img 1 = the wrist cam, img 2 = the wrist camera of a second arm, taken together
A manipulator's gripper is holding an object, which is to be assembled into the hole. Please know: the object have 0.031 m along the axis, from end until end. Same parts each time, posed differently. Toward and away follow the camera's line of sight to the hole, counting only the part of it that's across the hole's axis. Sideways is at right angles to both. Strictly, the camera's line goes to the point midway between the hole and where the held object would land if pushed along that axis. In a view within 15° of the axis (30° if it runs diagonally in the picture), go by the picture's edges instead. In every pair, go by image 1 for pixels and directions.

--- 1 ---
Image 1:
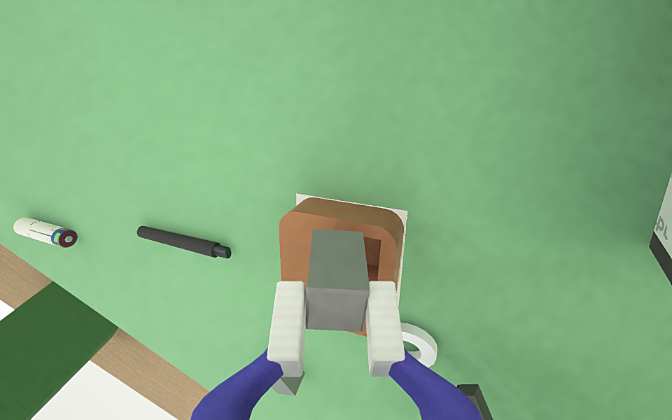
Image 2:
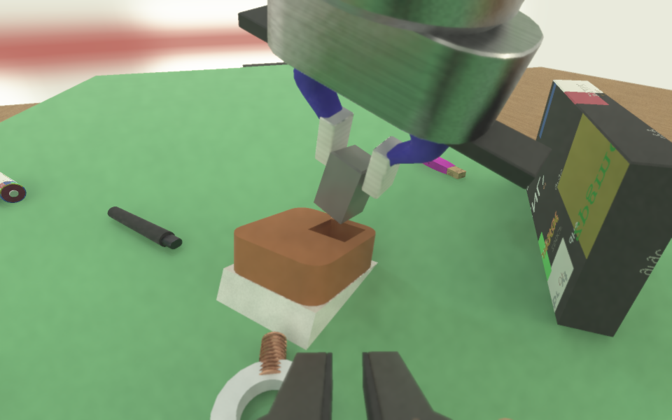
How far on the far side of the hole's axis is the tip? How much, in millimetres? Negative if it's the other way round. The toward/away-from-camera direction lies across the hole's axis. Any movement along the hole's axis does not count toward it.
-4.2

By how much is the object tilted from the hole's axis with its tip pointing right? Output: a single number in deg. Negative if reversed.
-22

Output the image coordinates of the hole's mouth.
(354,257)

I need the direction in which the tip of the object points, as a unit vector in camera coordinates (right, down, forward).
[0.00, -0.53, 0.85]

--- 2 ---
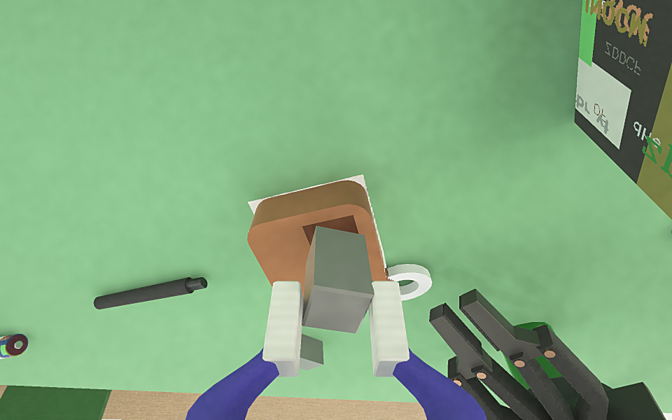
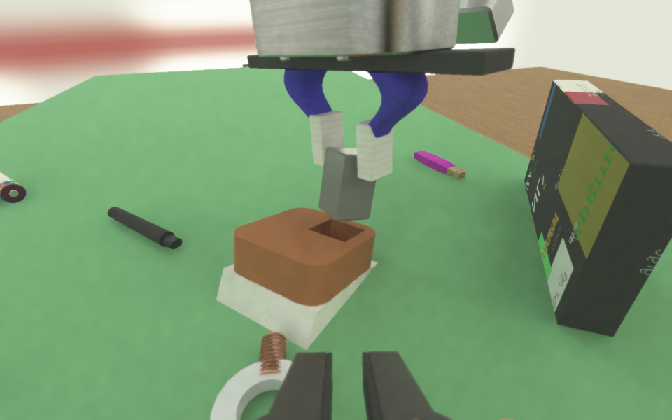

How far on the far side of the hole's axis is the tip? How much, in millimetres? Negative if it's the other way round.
-2.7

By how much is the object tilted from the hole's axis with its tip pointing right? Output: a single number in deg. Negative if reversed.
-1

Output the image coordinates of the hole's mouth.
(334,240)

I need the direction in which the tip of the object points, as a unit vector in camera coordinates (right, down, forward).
[-0.03, -0.54, 0.84]

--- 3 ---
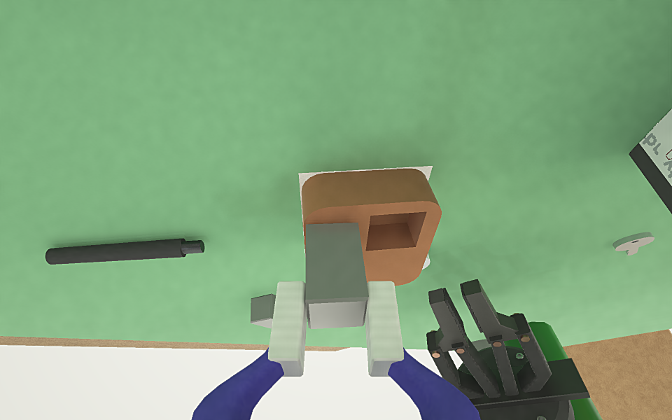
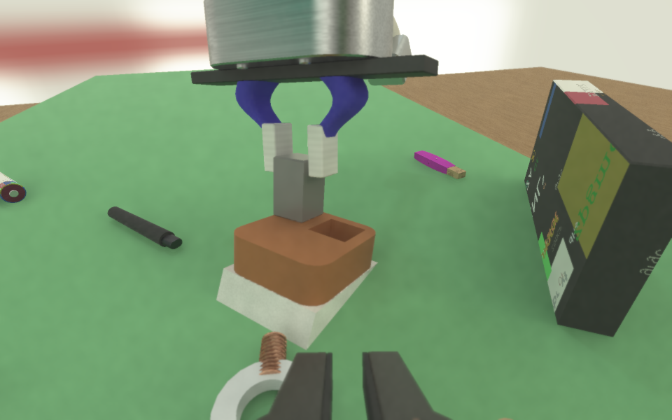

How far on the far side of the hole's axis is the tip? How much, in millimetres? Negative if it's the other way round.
-5.3

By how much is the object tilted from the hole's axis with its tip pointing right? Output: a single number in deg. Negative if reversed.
3

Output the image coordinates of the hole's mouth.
(394,232)

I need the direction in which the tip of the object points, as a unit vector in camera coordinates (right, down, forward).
[-0.06, -0.72, 0.70]

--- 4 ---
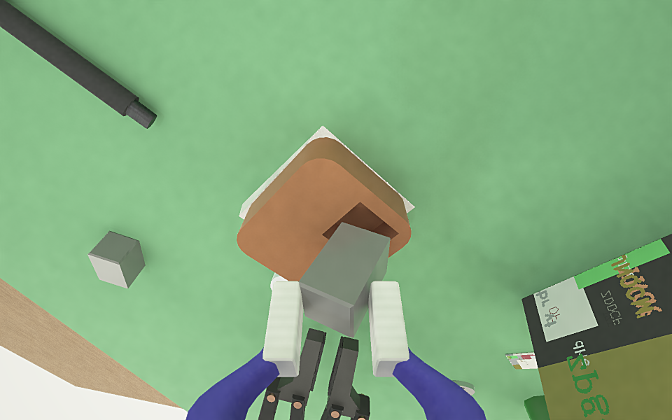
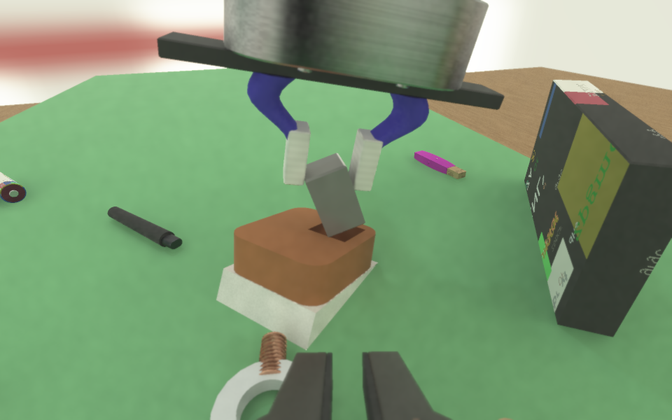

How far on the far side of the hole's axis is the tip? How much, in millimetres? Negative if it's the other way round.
1.9

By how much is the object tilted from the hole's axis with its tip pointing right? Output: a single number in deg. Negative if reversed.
26

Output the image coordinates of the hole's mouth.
(360,234)

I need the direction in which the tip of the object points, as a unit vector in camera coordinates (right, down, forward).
[0.46, -0.60, 0.66]

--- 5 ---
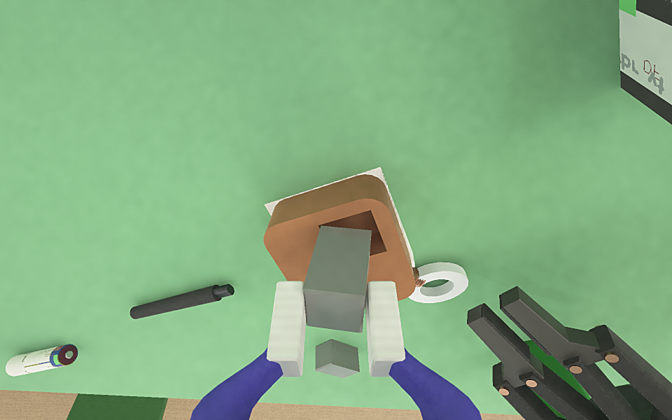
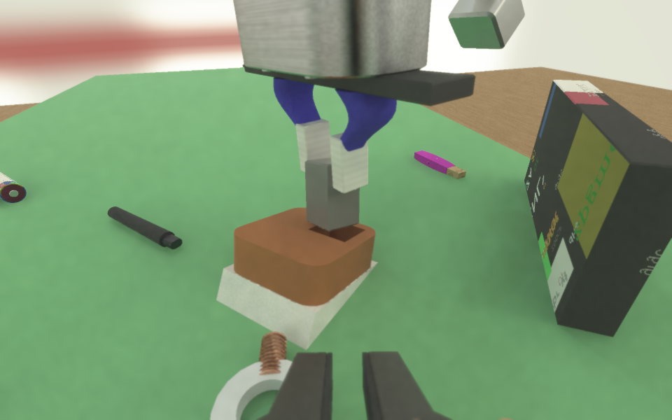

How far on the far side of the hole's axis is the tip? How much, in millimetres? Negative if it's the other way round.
1.3

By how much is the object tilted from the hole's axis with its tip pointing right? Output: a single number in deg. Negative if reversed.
6

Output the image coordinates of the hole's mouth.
(353,238)

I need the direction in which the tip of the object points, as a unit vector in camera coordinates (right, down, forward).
[0.15, -0.60, 0.79]

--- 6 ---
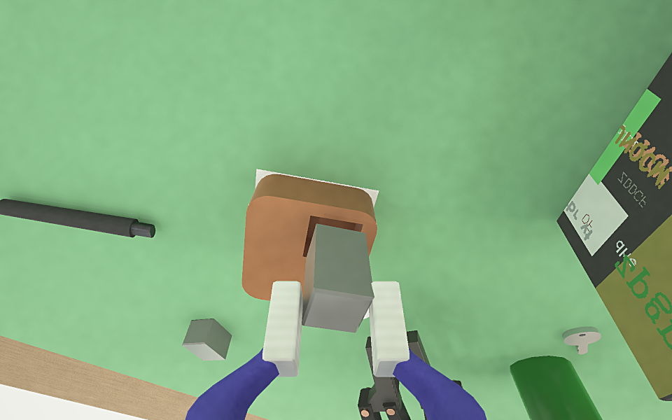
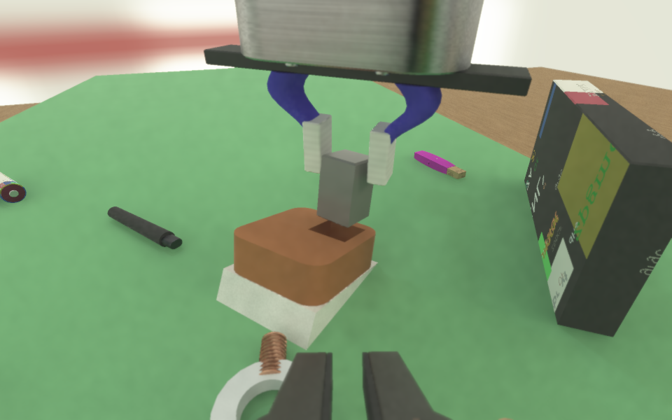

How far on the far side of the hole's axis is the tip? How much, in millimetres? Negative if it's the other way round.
-2.8

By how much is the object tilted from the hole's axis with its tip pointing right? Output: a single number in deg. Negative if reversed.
-1

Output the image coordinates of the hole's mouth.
(331,240)

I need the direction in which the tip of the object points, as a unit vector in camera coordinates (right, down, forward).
[-0.02, -0.60, 0.80]
